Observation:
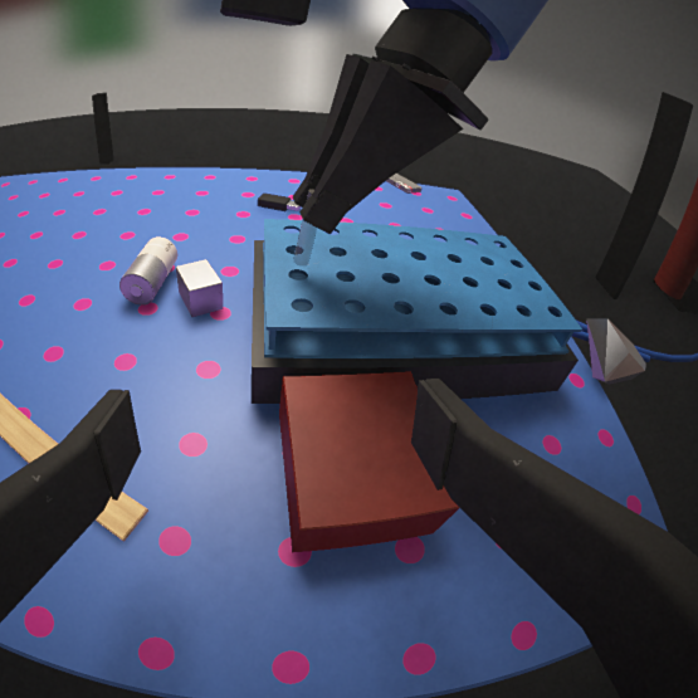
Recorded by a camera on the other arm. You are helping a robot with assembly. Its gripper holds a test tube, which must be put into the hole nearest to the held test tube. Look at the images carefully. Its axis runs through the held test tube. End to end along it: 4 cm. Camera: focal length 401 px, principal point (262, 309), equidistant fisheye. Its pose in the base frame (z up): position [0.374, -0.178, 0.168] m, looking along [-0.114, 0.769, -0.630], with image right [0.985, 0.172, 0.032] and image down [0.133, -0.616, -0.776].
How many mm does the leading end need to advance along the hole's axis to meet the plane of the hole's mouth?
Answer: 7 mm
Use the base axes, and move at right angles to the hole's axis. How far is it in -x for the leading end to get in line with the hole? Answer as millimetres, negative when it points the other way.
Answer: +1
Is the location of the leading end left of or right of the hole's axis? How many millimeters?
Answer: right, 1 mm
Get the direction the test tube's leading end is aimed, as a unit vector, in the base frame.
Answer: [-0.12, -0.07, -0.99]
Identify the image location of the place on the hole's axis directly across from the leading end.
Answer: (299, 263)
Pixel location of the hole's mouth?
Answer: (298, 274)
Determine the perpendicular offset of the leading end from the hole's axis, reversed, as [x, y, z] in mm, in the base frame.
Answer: [-0.7, -0.7, 0.0]
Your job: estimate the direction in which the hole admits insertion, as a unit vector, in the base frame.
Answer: [0.00, 0.00, -1.00]
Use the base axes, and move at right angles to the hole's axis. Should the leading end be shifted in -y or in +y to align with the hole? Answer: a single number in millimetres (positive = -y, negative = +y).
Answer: +1
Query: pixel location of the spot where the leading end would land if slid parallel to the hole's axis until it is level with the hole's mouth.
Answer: (299, 274)
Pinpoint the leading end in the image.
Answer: (300, 262)
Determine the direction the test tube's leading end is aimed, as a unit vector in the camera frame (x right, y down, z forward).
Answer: [-0.16, 0.80, 0.58]
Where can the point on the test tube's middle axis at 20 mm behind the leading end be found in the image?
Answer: (308, 228)
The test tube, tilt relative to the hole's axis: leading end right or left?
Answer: left
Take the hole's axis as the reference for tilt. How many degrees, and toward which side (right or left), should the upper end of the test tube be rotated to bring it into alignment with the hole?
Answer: 7° to the left
